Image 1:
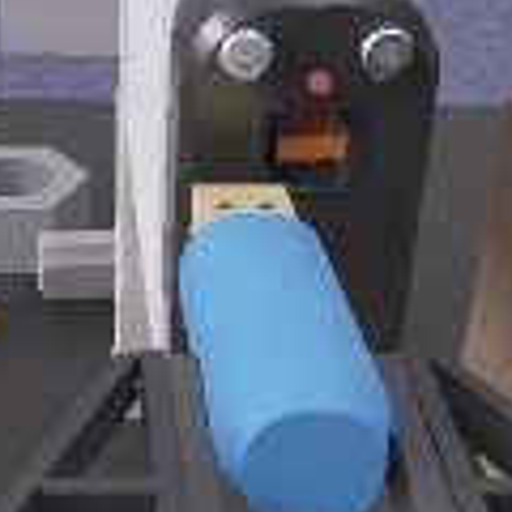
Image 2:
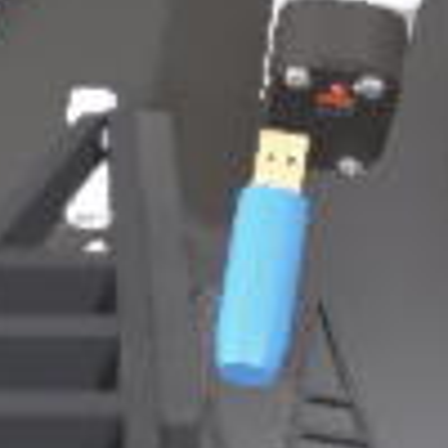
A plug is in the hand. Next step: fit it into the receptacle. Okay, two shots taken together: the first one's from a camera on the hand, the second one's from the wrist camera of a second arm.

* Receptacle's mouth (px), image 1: (312, 152)
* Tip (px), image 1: (235, 223)
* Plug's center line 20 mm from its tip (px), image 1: (263, 310)
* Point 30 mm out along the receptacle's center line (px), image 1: (371, 323)
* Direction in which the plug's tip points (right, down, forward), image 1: [0.01, -0.46, 0.89]
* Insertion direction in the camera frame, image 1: [0.00, -0.59, 0.81]
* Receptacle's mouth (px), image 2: (333, 105)
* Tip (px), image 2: (282, 143)
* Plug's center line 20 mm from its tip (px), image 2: (267, 239)
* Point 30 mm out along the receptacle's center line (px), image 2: (311, 261)
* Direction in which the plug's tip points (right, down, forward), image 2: [0.20, -0.85, 0.49]
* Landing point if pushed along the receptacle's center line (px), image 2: (288, 107)
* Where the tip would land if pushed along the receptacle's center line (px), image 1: (226, 186)

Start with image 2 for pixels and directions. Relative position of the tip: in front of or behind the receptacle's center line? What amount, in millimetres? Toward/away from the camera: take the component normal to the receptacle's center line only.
Behind, 3.2 mm

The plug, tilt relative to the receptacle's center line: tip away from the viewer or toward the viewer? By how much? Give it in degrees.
Away, 8°

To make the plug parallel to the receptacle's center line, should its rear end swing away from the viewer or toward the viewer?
Away

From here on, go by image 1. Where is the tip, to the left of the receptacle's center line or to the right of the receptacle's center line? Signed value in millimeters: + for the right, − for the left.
-8.4
